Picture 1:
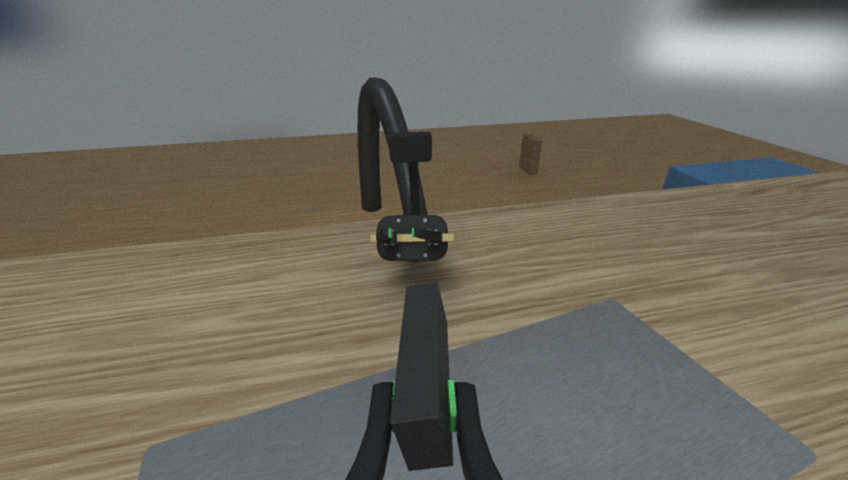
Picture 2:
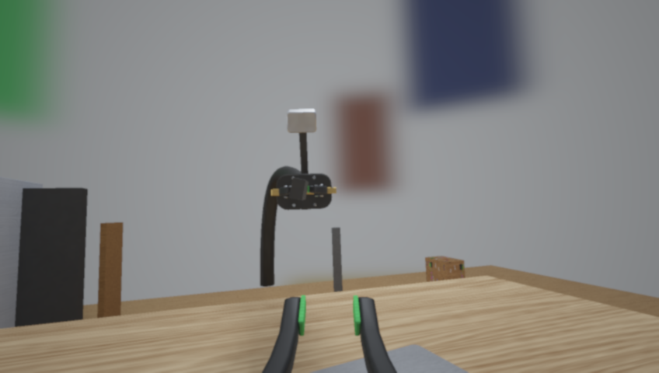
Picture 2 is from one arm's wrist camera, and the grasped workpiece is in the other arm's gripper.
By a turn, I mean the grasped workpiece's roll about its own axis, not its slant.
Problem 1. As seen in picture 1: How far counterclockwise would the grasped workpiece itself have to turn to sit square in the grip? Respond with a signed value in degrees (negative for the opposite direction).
-12.5
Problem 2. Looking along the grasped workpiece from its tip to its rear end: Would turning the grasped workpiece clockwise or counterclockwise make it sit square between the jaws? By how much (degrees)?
counterclockwise, 12.5°
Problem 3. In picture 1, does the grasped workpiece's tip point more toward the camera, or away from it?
away
